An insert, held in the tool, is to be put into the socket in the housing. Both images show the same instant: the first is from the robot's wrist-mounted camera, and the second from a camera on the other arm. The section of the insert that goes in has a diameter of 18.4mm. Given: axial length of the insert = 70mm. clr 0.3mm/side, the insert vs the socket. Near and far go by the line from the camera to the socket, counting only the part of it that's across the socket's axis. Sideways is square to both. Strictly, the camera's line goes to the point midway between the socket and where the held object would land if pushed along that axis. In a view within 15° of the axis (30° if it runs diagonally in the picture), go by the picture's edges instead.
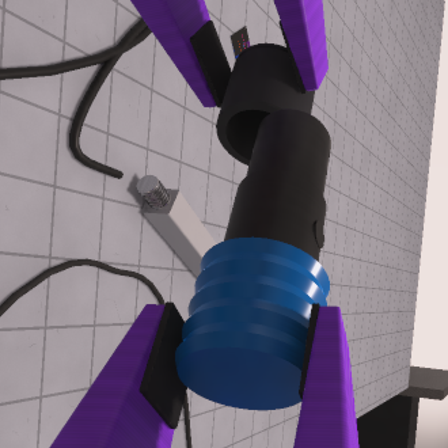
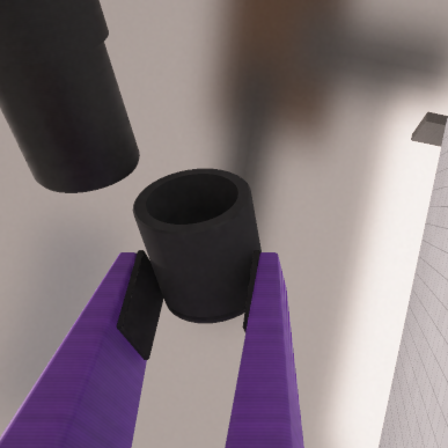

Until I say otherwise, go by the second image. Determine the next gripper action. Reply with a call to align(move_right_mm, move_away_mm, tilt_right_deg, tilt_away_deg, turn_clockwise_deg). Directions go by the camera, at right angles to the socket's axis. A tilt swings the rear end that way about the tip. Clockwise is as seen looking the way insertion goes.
align(16.6, 0.4, 0, 0, 0)
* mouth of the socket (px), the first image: [260, 138]
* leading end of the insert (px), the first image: [295, 137]
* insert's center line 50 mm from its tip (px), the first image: [262, 296]
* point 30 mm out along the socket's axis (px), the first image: [241, 217]
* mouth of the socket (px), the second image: [192, 197]
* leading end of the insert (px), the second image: [89, 167]
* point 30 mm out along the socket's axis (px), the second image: [154, 52]
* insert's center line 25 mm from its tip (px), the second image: [33, 25]
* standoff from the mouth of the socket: 11.9 mm
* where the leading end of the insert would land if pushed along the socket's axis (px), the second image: [110, 218]
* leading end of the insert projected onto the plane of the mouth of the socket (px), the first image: [301, 107]
